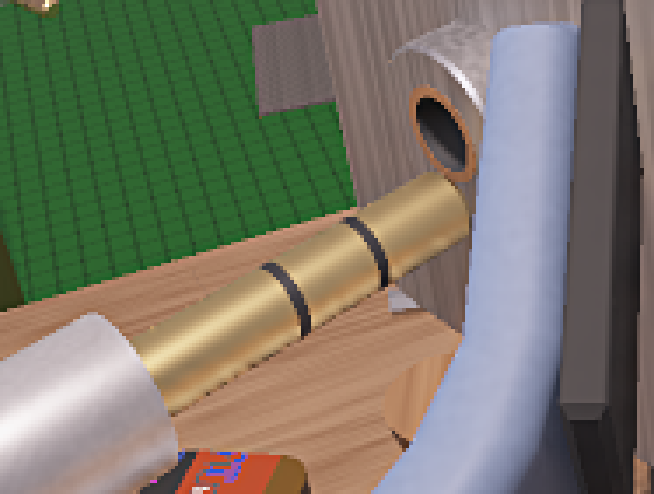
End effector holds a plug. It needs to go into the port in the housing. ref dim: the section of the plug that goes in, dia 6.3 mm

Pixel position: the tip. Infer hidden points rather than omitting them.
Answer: [453, 201]

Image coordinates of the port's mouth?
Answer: [441, 134]

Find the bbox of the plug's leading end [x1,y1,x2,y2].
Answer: [436, 176, 470, 225]

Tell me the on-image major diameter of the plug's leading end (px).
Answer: 54

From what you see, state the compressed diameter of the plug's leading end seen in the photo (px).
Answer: 25

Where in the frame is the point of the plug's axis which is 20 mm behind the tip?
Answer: [248, 321]

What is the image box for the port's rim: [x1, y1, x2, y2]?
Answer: [416, 96, 468, 172]

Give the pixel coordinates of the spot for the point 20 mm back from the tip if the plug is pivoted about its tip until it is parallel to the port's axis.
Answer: [244, 320]

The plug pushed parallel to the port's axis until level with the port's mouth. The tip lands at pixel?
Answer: [470, 190]

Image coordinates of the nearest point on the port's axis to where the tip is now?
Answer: [423, 144]

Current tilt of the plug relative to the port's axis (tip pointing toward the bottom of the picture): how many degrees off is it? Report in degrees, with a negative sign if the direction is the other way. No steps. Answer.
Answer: -1

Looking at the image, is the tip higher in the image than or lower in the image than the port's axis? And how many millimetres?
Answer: 5.3 mm lower

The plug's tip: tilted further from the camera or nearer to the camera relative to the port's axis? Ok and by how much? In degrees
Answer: 1° further

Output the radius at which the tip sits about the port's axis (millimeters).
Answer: 5.3
